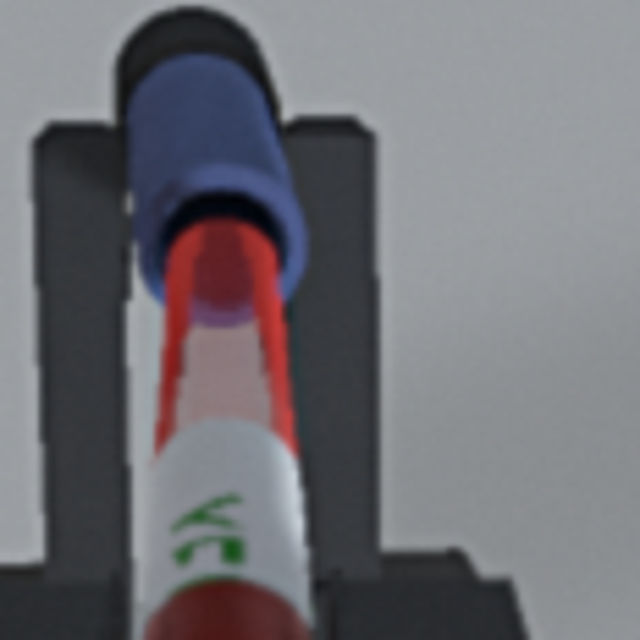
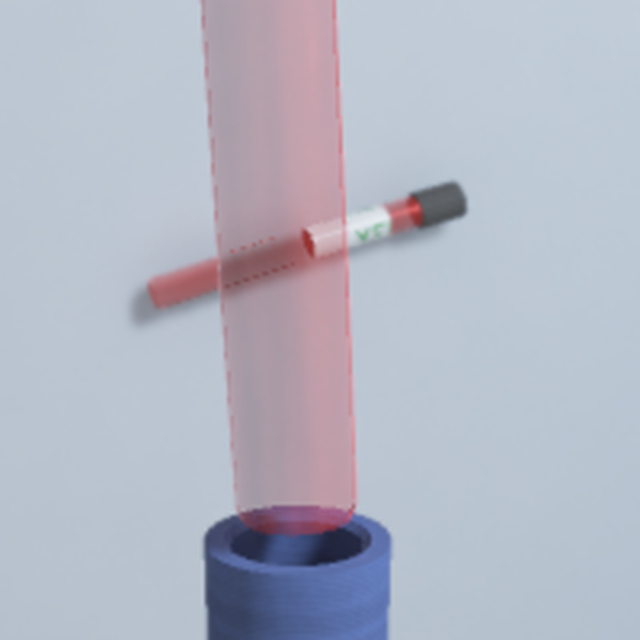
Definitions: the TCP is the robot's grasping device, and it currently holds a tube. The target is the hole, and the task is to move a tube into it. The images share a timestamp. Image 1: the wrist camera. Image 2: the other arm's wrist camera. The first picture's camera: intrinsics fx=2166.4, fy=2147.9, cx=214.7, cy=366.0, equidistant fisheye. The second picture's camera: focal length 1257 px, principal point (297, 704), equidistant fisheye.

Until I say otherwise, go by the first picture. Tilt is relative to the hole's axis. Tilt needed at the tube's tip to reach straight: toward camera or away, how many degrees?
Toward, 2°

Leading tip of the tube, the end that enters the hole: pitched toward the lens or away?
Away

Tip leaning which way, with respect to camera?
Away from the camera.

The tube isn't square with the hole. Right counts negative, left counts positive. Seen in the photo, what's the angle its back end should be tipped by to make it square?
-3°

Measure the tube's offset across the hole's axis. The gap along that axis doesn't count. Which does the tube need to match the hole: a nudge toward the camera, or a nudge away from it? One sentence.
It needs a nudge toward the camera.

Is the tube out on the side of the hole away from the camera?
Yes
